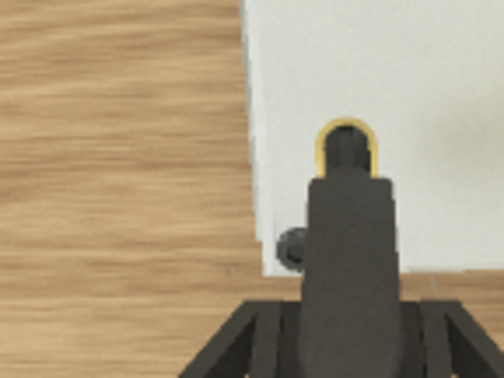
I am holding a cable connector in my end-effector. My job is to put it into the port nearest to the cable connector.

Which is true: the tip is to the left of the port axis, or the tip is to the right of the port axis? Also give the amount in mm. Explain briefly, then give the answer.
Tip at (350, 198), port at (346, 159)
Gap along the axis ≈ 13.5 mm
Pushed straight in, it lands at (351, 162)
Its miss has a component of 4.1 px right
Scale that way ≈ 7.0 px/mm
Offset = 4.1 / 7.0 = 0.6 mm
So: 0.6 mm right
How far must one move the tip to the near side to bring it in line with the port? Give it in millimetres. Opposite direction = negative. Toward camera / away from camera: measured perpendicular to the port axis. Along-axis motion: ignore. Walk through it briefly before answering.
Tip at (350, 198), port at (346, 159)
Gap along the axis ≈ 13.5 mm
Pushed straight in, it lands at (351, 162)
Its miss has a component of 2.3 px to the far side
Scale that way ≈ 6.53 px/mm
Offset = 2.3 / 6.53 = 0.4 mm
So: 0.4
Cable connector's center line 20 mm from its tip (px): (351, 282)
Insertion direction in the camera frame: [0.00, -0.36, 0.93]
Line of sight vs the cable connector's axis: 29°
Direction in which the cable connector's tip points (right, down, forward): [0.00, -0.47, 0.89]
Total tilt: 6°
